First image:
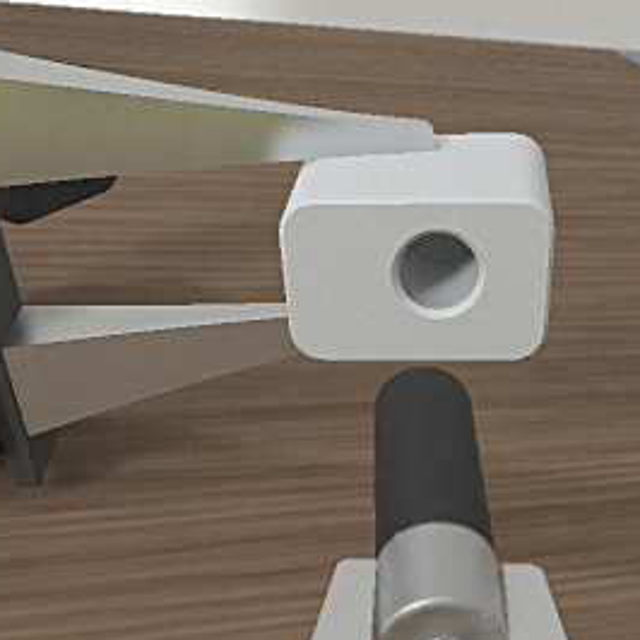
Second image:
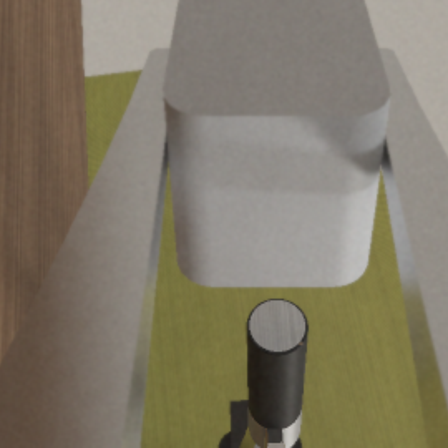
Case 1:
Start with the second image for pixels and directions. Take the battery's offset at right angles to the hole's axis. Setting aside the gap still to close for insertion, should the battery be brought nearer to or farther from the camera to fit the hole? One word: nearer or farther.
farther

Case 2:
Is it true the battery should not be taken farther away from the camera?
No

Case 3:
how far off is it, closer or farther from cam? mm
closer, 0.8 mm

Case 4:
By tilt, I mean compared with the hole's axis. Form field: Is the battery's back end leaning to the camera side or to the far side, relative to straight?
The back end leans 5° to the far side.

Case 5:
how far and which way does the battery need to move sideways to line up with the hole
0.7 mm left
